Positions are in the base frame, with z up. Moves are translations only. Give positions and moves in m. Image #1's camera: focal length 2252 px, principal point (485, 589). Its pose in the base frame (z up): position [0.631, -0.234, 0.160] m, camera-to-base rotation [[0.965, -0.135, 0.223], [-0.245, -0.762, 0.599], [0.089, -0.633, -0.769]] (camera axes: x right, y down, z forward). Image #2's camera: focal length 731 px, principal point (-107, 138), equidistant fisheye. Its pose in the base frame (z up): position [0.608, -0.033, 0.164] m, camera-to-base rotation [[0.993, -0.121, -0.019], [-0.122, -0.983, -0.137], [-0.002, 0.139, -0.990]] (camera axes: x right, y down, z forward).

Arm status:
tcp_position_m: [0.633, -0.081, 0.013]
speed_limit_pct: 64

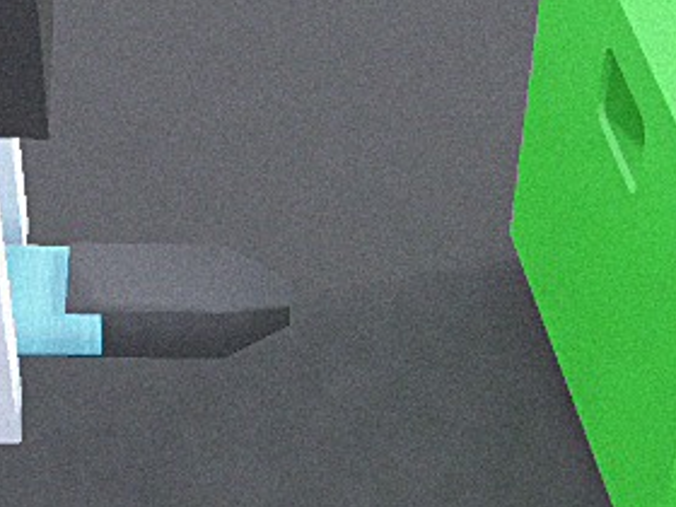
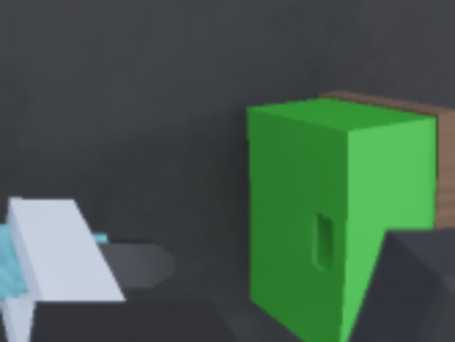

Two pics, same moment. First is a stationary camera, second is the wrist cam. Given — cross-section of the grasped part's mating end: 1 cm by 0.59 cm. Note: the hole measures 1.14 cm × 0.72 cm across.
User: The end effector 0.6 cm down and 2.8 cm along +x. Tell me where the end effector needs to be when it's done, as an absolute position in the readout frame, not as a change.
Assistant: [0.661, -0.081, 0.007]
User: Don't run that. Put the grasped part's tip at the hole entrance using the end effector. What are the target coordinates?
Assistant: [0.663, -0.077, 0.027]
